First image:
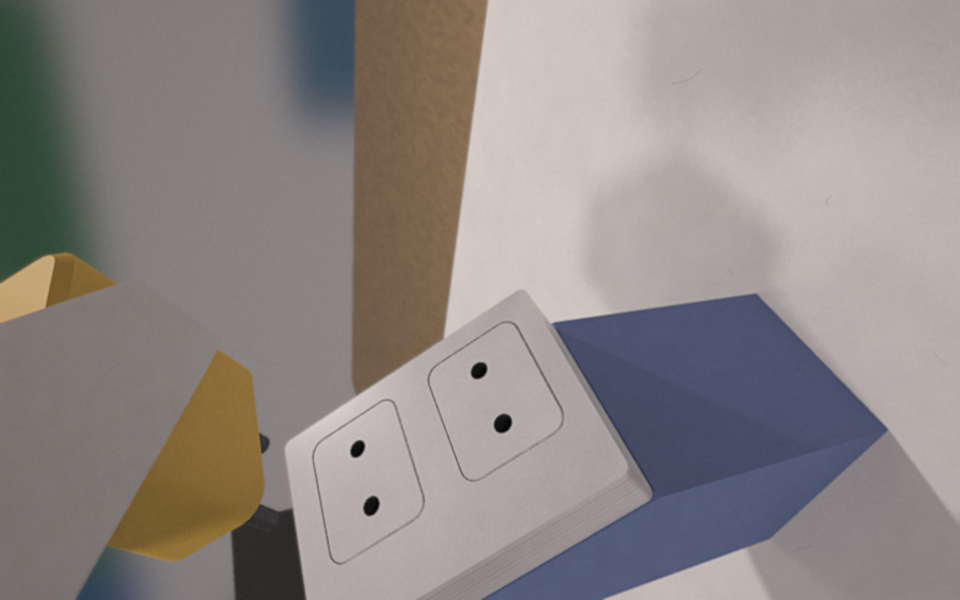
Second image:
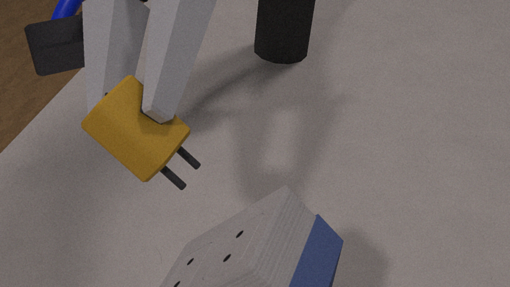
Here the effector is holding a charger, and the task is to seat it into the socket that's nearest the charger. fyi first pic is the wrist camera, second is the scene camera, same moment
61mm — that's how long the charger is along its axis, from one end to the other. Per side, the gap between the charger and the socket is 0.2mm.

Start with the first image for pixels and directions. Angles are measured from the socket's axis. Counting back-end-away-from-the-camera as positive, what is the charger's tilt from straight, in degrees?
-3 degrees

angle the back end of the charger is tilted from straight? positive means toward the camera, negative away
+3°

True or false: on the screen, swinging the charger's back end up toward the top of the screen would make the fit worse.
True

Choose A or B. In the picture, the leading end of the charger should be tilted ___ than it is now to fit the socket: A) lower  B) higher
B

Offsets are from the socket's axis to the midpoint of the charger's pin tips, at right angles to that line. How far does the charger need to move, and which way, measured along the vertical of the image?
10 mm toward the top

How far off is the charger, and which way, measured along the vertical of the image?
10 mm toward the bottom

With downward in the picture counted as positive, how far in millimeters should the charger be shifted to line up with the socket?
-10 mm

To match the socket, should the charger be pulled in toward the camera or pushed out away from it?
Pushed out

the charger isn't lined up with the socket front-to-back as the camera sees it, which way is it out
forward, toward the camera
